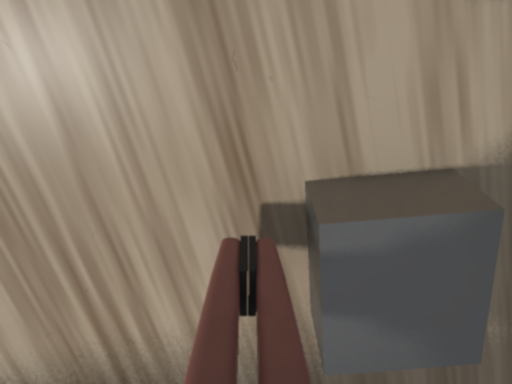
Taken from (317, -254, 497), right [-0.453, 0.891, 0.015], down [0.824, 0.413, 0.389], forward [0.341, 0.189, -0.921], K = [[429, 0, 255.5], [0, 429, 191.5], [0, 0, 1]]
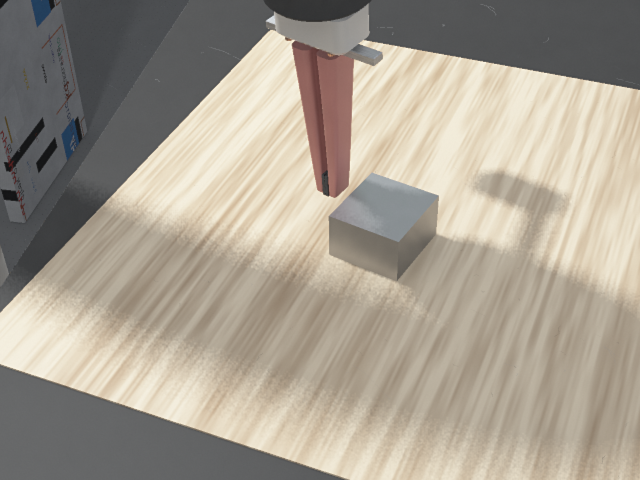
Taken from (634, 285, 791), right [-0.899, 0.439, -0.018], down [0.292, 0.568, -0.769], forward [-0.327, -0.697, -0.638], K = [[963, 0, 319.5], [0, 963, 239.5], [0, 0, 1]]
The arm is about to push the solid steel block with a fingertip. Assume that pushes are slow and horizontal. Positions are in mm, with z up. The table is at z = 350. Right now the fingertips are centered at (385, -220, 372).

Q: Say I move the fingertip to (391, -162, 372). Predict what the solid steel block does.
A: It slides, and turns counterclockwise by about 35° (seen from above).

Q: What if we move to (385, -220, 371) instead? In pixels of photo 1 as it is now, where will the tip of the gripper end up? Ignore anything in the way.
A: (247, 256)

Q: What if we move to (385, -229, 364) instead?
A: (224, 234)
